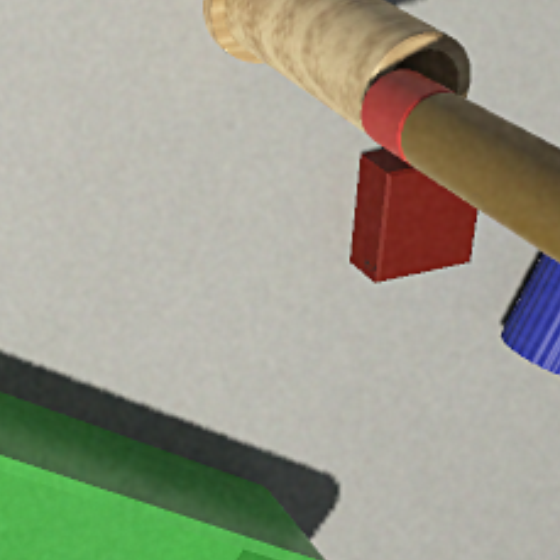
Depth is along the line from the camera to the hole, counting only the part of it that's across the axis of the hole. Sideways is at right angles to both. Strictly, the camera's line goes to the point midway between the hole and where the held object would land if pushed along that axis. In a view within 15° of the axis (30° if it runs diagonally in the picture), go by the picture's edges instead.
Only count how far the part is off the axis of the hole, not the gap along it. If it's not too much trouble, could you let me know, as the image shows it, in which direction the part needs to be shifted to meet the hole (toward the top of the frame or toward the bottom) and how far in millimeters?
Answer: Toward the top of the frame, 3 mm

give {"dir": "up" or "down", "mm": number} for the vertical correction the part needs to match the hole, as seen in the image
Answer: {"dir": "up", "mm": 3}

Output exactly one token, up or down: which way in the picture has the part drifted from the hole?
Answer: down

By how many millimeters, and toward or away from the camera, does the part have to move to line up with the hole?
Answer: 4 mm away from the camera.

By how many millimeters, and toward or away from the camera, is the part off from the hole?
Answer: 4 mm toward the camera.

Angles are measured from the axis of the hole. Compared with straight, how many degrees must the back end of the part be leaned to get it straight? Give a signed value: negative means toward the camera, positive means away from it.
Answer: +9°

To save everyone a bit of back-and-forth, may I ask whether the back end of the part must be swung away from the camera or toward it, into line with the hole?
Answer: Away

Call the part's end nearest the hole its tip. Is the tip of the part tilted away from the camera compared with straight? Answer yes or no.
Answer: yes
